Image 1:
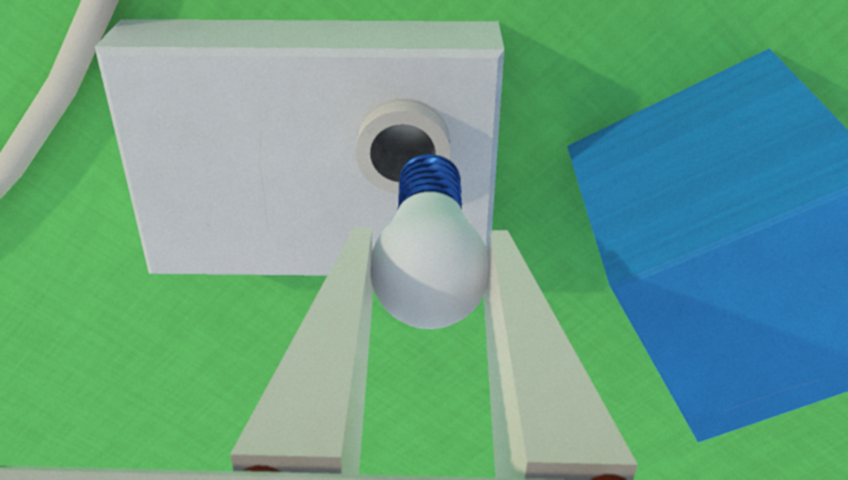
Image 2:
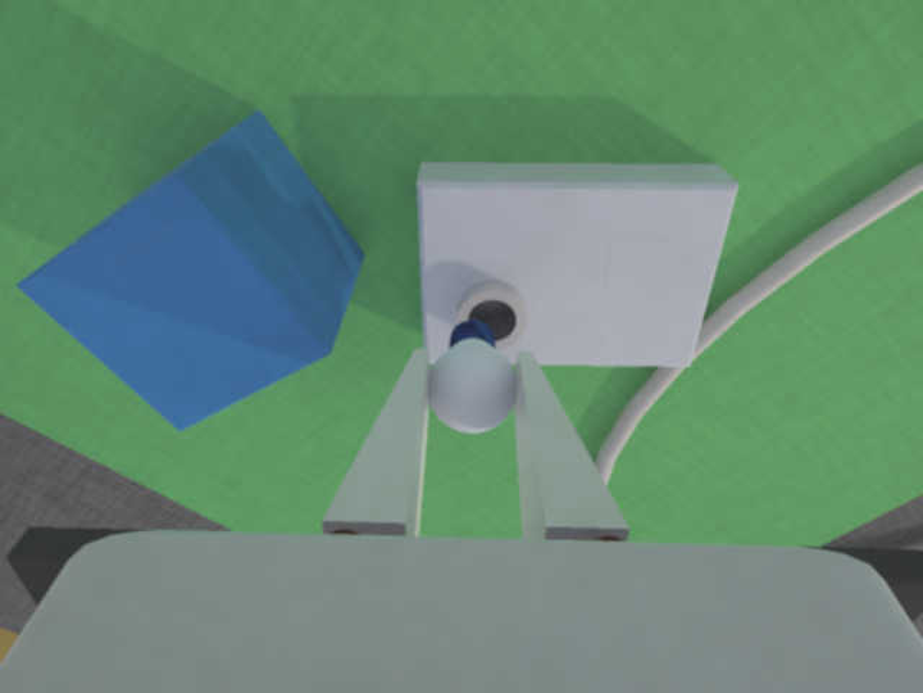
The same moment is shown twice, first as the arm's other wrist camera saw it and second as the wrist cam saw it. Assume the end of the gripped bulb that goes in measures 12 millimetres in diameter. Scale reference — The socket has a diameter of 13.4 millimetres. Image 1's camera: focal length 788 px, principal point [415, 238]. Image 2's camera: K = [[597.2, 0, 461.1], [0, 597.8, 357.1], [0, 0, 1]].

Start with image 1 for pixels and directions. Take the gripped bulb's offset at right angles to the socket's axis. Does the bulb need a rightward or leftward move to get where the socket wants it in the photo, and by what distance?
Leftward, 5.5 mm
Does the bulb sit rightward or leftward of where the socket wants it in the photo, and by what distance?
Rightward, 5.5 mm
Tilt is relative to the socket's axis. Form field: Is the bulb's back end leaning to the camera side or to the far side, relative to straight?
The back end leans 7° to the far side.
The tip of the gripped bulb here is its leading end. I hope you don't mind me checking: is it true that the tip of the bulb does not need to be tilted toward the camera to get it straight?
Yes
